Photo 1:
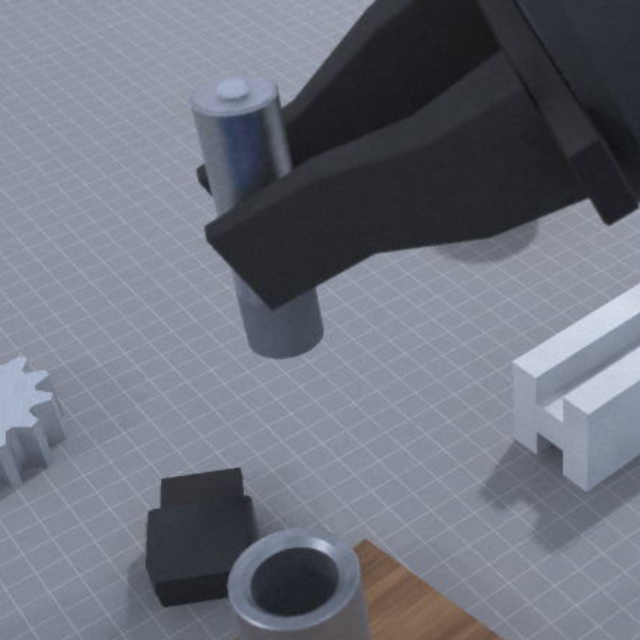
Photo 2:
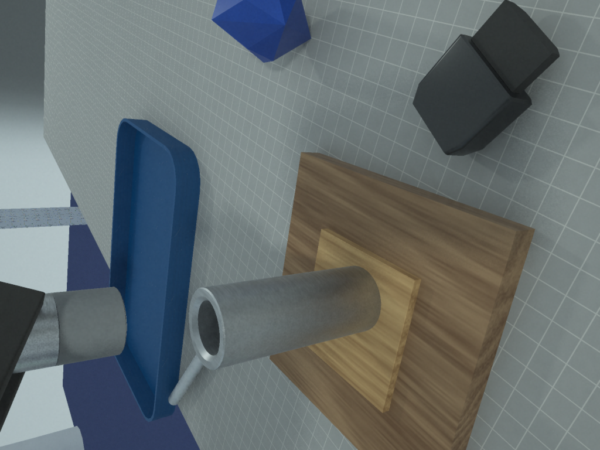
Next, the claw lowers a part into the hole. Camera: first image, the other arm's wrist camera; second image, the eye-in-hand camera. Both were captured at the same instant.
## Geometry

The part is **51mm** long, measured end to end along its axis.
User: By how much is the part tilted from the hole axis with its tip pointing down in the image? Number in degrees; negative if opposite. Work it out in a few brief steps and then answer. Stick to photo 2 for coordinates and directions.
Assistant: Tip at [117, 320]
10 mm back along its center line: [65, 327]
If it were straight, that would be at [65, 328]
The difference has a component of 1.5 px up in the image
At about 5.04 px/mm, that's 1.5 / 5.04 = 0.3 mm
Its back end leans asin(0.3 / 10) = 2° that way, so its tip points down in the image
Answer: 2

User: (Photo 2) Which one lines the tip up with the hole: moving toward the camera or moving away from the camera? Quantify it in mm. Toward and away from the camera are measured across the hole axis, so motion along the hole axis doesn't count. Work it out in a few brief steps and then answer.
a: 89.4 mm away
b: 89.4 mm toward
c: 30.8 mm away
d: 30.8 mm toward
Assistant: Photo 2: tip at [117, 320], hole at [204, 328]
Photo 1: tip at [286, 336], hole at [293, 575]
Let g be the gap along the axis, d the offset away from photo 2's camera, and s the offset downward in photo 2
s ≈ -5.9 mm
In photo 2 it looks 17.7 mm out along the axis: 0.92 g + 0.4 d + 0.01 s = 17.7
In photo 1 it looks 43.9 mm out along the axis: 0.65 g - 0.67 d - 0.34 s = 43.9
Solving: g = 32.7 mm, d = -30.8 mm
Answer: c

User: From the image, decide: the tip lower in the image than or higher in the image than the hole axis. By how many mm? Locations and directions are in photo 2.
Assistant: higher, 5.9 mm
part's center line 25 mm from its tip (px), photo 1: [262, 224]
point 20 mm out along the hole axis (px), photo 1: [277, 503]
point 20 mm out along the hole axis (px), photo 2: [138, 341]
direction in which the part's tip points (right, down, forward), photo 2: [0.79, -0.02, 0.61]
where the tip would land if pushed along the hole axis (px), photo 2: [250, 298]
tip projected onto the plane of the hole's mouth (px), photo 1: [310, 458]

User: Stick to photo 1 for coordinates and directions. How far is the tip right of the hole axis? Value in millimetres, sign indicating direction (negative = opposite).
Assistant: 7.8
